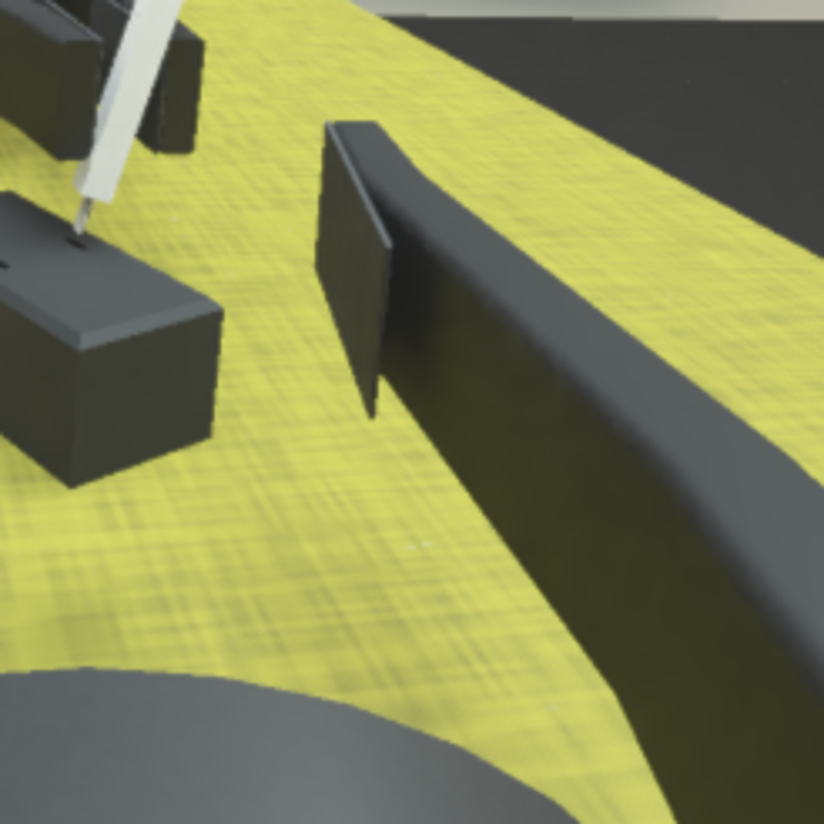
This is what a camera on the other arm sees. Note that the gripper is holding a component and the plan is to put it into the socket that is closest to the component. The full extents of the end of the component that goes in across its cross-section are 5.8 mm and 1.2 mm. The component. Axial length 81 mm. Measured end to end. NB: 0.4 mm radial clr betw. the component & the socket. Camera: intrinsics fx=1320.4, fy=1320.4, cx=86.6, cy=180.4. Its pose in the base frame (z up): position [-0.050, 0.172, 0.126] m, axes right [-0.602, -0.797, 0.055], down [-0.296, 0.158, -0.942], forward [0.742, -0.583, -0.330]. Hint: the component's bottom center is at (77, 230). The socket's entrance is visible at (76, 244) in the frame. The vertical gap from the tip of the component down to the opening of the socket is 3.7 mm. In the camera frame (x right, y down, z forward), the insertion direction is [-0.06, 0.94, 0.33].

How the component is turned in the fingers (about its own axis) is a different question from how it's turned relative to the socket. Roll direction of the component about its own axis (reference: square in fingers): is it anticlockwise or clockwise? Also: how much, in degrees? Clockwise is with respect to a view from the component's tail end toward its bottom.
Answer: Unclear from this view: probably between 14 degrees clockwise and 38 degrees anticlockwise. I'd look again from closer, or from another side.
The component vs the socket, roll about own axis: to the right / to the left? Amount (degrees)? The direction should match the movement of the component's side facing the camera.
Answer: Can't tell exactly from this view: somewhere between 54 degrees left and 2 degrees left. A closer look or another angle would help.
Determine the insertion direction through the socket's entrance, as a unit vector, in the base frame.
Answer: [0.00, 0.00, -1.00]
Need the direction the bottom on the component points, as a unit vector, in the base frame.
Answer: [0.03, 0.32, -0.95]
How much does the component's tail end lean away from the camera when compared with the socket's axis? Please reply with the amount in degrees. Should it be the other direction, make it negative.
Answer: 10
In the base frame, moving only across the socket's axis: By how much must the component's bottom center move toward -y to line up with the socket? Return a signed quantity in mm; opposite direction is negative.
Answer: 1
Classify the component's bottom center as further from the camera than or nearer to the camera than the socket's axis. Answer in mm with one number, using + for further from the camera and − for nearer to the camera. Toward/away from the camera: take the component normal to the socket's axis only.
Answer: -2
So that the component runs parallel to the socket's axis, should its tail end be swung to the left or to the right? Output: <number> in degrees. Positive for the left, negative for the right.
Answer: 16
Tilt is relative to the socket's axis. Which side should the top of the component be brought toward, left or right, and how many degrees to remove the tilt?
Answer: Left, 16°
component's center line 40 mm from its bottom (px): (147, 34)
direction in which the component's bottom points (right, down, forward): [-0.33, 0.93, 0.15]
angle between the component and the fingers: 85 degrees
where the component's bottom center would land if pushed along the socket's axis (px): (76, 247)
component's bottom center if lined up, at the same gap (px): (77, 226)
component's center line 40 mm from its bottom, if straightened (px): (89, 28)
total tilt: 19 degrees
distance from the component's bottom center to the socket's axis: 2 mm
